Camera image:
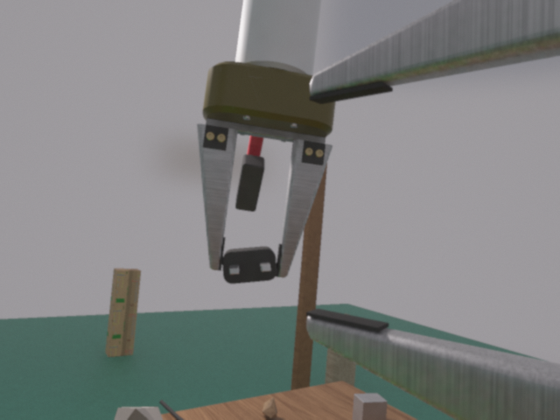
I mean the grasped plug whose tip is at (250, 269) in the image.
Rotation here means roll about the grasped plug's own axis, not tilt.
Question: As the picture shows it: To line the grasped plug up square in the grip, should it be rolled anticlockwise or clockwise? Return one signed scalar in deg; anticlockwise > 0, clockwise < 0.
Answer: -11.8
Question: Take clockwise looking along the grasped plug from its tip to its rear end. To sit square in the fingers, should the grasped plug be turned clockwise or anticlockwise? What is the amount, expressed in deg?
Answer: 11.8° clockwise
